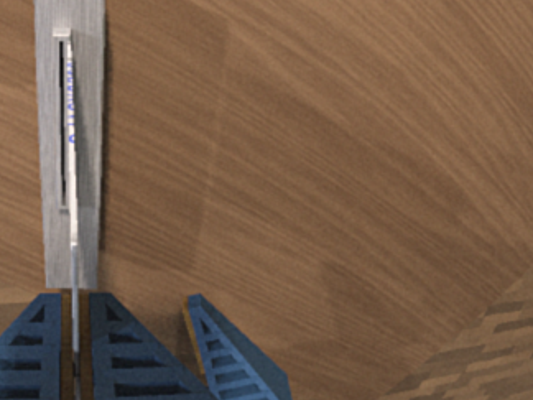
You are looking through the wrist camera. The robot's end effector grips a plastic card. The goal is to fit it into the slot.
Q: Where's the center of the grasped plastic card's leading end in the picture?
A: (70, 130)
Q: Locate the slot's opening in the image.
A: (62, 129)
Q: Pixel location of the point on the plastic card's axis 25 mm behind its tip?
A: (71, 175)
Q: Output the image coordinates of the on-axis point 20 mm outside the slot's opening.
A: (59, 164)
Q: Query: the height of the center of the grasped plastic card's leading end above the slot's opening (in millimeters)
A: 1.5
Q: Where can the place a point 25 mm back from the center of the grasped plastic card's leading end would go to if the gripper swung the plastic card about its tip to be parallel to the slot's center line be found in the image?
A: (68, 175)
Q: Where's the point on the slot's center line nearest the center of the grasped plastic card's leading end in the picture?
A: (62, 131)
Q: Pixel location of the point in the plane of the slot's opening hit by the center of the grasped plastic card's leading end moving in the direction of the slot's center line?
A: (70, 127)
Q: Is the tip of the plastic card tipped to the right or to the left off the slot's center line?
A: left
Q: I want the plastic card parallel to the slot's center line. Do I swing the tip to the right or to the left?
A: right
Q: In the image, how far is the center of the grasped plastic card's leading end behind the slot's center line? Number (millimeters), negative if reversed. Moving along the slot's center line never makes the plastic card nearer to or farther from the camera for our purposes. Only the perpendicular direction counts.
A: -0.7
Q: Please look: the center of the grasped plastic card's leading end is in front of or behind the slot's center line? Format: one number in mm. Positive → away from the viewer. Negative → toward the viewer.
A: -0.7
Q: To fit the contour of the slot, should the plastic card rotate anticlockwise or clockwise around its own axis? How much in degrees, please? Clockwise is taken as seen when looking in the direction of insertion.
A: 0°
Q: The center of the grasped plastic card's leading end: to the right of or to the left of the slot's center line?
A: right
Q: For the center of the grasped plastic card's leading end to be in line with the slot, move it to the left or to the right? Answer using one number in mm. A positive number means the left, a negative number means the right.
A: 2.3
